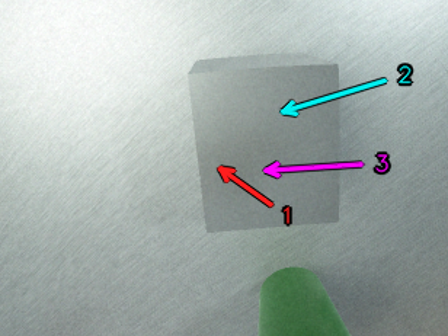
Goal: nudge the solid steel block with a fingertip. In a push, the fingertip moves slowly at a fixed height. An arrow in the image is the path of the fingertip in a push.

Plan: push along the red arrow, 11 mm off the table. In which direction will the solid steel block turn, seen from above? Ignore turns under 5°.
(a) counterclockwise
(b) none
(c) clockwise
c
